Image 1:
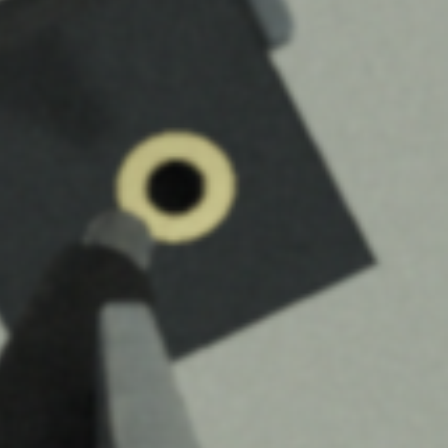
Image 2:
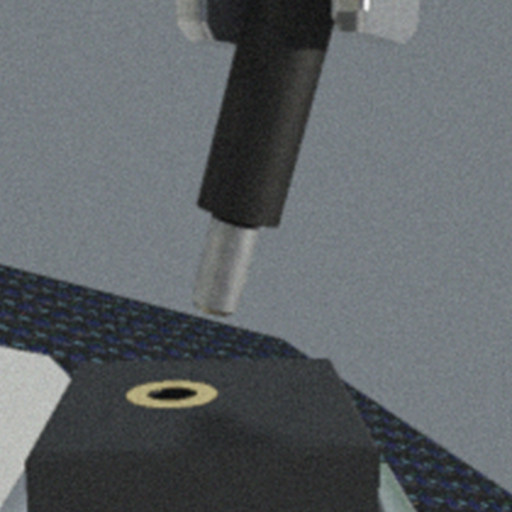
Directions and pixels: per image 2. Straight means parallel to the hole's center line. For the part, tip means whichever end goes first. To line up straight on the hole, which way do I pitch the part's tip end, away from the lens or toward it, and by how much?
Toward the lens, 4.5°

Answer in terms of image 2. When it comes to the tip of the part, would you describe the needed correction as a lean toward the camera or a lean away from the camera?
Toward

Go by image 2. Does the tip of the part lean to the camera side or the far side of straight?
It leans to the far side, by 4.5°.

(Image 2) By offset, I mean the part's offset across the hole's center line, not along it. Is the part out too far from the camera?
No

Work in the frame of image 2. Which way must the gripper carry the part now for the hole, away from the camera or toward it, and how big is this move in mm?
Away from the camera, 2.5 mm.

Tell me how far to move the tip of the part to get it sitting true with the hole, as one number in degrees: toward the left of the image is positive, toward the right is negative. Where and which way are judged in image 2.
-15.0°

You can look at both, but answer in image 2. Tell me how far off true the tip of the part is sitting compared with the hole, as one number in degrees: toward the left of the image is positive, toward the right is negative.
15.0°

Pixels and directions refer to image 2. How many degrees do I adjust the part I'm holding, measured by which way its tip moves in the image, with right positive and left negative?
15.0°

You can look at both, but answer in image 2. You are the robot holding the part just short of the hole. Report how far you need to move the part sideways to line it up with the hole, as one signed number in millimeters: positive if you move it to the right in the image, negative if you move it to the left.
-4.8 mm

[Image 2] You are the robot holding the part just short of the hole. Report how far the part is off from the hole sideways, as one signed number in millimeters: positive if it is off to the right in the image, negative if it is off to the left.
+4.8 mm

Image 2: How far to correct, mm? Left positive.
4.8 mm
